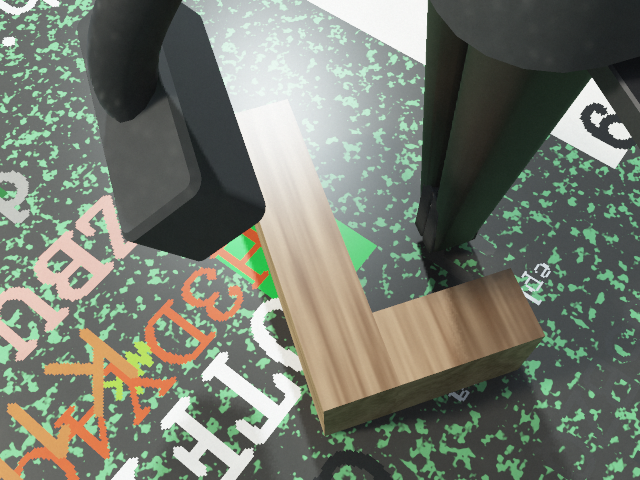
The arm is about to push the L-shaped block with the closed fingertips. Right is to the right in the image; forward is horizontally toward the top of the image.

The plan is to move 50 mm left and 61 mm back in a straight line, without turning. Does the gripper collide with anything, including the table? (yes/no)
yes
